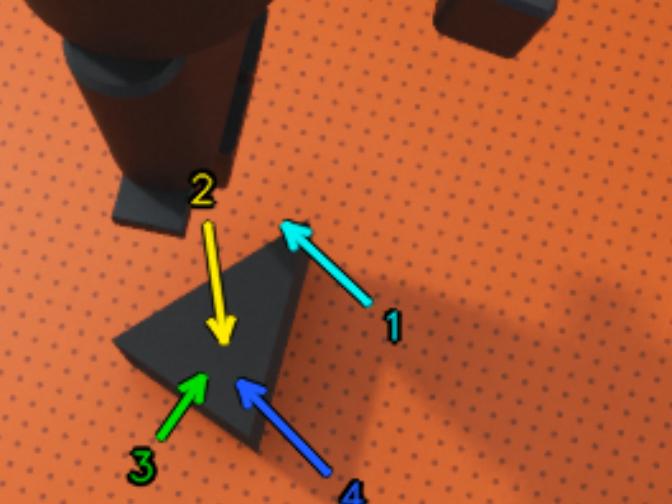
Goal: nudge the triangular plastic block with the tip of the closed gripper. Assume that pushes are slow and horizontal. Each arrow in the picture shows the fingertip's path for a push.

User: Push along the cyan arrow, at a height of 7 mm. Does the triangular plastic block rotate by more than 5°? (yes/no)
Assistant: yes
